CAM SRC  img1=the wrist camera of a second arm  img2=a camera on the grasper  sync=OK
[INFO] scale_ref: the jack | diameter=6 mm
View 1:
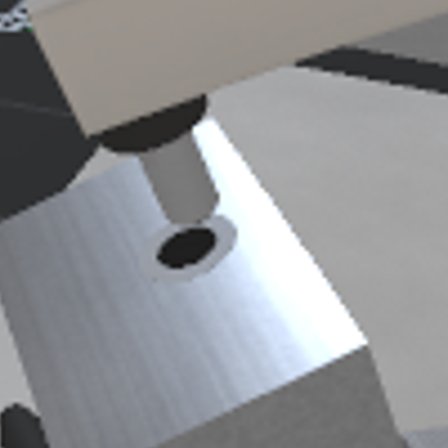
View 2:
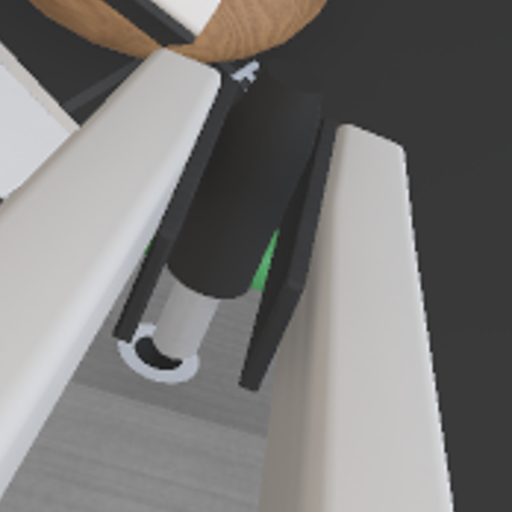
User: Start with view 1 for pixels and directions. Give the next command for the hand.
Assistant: Move the gripped connector 2.0 mm to the left and 1.0 mm toward the viewer. Then slide it straight in.
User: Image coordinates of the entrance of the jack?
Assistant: x=187, y=247
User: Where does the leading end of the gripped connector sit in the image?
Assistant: x=195, y=212
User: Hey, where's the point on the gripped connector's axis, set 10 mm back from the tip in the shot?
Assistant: x=157, y=127
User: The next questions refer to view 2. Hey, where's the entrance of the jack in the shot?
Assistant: x=158, y=353
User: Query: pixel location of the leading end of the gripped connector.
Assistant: x=172, y=348
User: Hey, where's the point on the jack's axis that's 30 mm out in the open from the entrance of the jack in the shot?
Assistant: x=255, y=133
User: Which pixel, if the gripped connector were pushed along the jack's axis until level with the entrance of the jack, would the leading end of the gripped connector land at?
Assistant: x=164, y=366
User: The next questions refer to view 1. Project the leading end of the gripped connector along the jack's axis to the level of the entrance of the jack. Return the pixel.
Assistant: x=204, y=233
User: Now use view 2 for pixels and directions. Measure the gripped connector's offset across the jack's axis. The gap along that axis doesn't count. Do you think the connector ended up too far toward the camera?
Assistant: Yes
